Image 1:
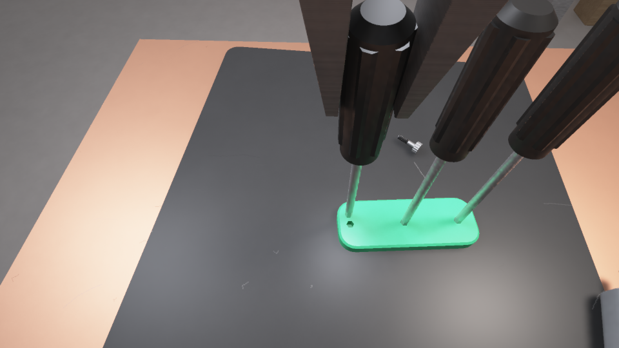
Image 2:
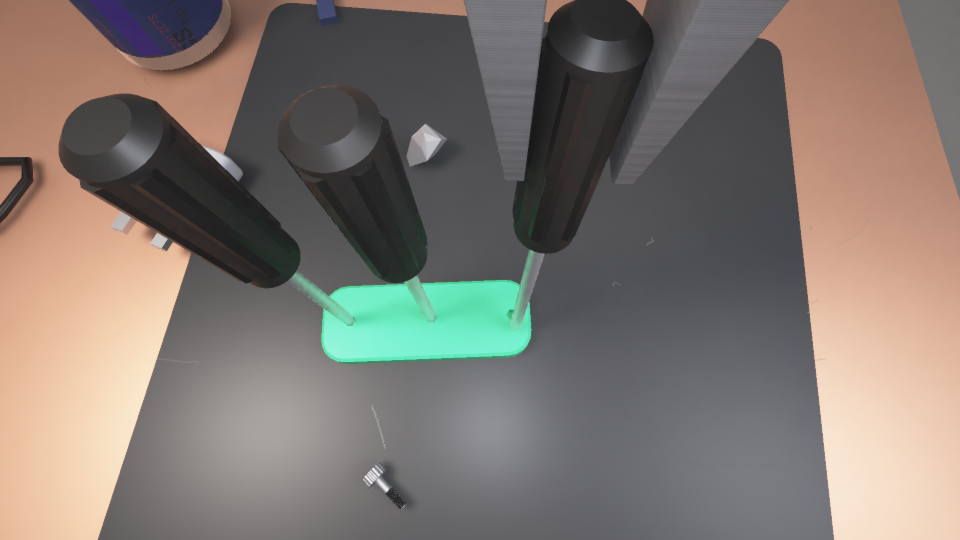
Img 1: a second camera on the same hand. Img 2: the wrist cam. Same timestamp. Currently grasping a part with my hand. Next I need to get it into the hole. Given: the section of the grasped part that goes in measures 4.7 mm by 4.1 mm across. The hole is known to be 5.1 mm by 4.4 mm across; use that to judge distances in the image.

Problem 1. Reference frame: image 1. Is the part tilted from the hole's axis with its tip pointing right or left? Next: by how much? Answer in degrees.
1° right
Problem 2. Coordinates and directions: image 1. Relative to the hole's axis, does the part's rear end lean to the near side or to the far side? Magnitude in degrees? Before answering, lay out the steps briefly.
If it were straight, the part would be seen about 26° from end-on
It's seen about 19° from end-on
Its rear end leans 26 - 19 = 7° to the near side, so its tip points to the far side
So: 7° to the near side
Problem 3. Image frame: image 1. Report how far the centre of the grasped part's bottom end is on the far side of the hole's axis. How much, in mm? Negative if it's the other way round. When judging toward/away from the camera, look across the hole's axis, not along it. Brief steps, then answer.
Image 1: tip at (348,214), hole at (350,224)
Image 2: tip at (514,327), hole at (512,314)
Let g be the gap along the axis, d the offset away from image 1's camera, and s the offset to the right in image 1
s ≈ -2.4 mm
In image 1 it looks 5.6 mm out along the axis: 0.41 g + 0.91 d + 0.01 s = 5.6
In image 2 it looks -5.1 mm out along the axis: 0.22 g - 0.97 d + 0.07 s = -5.1
Solving: g = 1.6 mm, d = 5.5 mm
So: 5.5
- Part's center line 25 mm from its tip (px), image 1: (350,201)
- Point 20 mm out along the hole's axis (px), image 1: (353,210)
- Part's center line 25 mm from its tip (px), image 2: (520,306)
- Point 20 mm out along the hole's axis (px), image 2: (514,303)
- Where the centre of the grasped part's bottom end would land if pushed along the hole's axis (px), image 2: (514,327)
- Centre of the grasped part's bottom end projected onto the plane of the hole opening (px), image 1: (348,215)
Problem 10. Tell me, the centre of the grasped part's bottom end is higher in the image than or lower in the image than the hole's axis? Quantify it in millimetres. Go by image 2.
5.9 mm lower
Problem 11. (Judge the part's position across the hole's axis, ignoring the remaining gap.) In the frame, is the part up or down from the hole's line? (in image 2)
It's down from the line in the frame.
